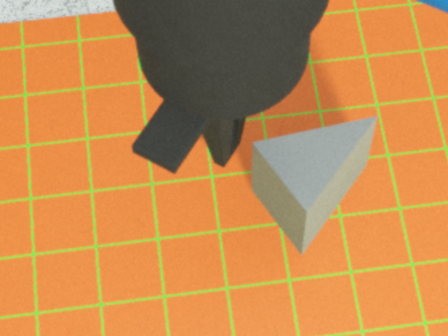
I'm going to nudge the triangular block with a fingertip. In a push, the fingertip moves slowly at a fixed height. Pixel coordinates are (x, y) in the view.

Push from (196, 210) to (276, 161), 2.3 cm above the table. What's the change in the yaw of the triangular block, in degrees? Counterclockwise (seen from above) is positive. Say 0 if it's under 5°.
-36
